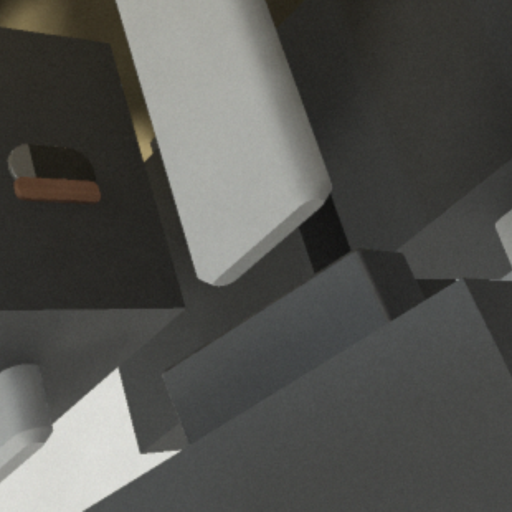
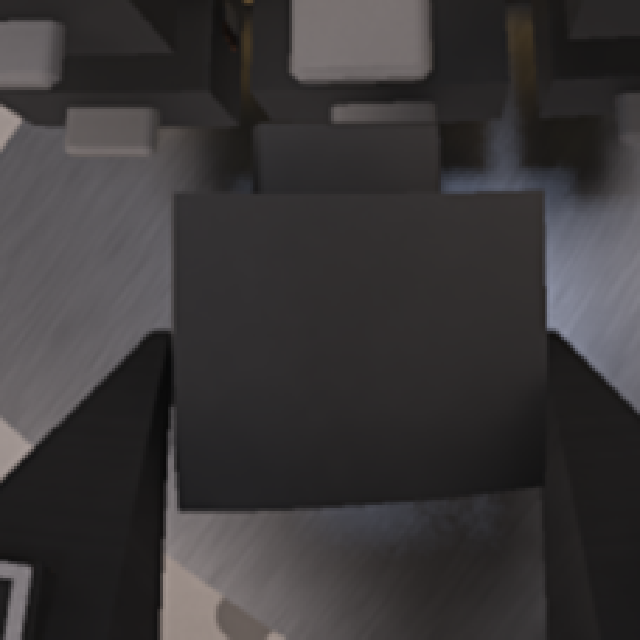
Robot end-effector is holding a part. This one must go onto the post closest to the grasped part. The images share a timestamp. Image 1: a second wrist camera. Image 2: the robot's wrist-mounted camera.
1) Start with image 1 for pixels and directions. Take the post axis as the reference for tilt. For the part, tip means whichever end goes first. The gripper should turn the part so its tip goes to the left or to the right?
So the tip goes to the right.

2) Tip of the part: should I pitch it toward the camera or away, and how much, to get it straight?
Away, 5.9°

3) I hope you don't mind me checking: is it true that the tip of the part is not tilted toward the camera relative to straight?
No

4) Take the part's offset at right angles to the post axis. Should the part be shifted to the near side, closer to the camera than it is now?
Yes

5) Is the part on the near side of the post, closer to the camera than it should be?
No

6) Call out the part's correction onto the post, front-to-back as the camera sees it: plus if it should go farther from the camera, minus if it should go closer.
-3 mm
